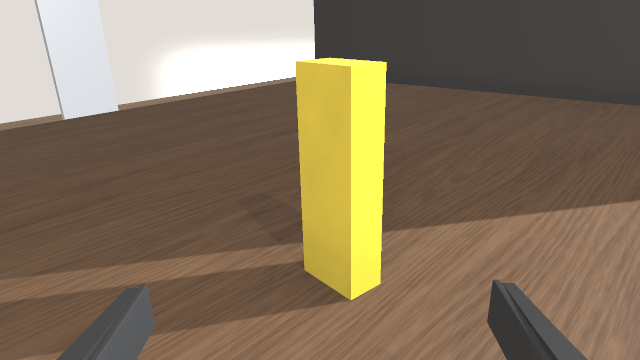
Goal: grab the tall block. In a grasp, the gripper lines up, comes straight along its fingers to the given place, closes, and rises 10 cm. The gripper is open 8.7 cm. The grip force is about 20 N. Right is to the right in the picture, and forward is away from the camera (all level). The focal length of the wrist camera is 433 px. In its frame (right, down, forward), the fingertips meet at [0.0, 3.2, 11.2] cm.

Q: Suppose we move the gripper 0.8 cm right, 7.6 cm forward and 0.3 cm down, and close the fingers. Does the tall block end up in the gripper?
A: No.

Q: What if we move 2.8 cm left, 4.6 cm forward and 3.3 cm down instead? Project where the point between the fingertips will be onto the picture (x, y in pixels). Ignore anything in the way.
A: [249, 301]

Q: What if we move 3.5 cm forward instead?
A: [319, 237]

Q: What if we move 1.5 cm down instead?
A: [320, 350]

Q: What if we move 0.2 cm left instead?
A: [310, 303]

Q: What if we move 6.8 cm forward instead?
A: [319, 198]

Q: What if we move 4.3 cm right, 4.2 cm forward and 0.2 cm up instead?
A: [444, 220]
